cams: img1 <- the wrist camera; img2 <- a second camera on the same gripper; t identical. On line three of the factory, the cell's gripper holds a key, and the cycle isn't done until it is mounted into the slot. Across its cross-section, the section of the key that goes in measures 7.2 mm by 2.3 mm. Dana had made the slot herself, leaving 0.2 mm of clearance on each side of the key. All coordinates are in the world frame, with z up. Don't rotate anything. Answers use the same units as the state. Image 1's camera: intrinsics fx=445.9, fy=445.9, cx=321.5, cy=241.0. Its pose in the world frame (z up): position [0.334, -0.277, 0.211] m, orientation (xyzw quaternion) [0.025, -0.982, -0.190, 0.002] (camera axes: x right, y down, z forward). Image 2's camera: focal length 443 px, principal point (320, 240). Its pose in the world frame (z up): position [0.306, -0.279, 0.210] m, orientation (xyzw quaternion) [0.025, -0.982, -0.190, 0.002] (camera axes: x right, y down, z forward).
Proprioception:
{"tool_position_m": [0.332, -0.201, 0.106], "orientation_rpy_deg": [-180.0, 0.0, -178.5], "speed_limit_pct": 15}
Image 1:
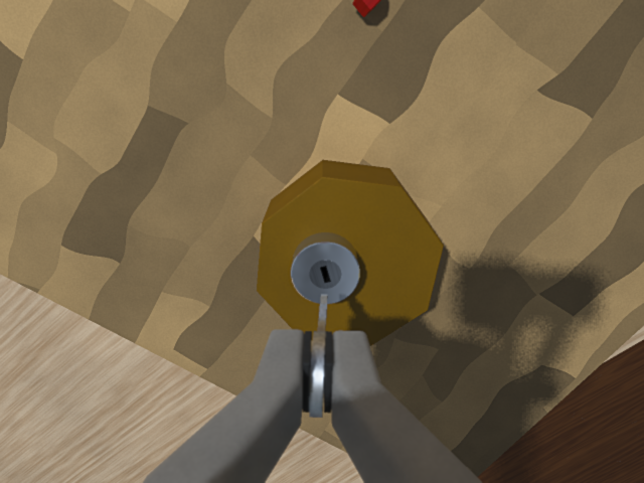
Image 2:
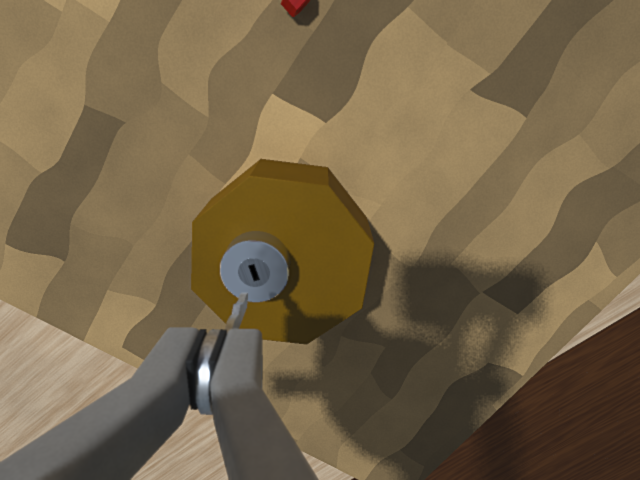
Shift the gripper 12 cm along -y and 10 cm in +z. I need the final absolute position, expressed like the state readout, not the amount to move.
[0.332, -0.321, 0.206]
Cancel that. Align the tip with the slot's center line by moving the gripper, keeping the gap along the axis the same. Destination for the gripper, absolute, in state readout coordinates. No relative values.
[0.332, -0.200, 0.106]
